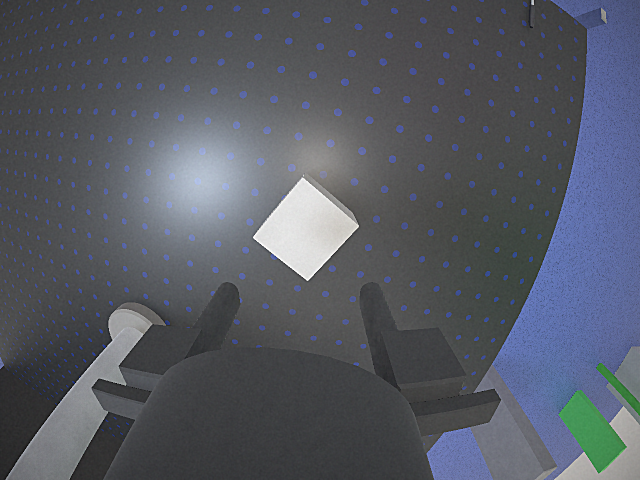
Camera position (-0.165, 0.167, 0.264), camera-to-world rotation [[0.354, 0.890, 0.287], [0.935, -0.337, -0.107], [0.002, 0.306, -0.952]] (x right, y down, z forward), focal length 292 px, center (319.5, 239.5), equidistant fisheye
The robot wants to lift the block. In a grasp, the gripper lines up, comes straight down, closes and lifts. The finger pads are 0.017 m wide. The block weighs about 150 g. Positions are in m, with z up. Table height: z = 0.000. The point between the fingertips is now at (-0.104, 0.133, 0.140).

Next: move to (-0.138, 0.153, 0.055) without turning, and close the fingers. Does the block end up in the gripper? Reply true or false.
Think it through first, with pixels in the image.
Open fingertips: (273, 192) and (354, 191)
Their height above the table: 0.055 m
Way in: clear.
Between the pads: nothing. They close 0.008 m short of it.
Answer: false
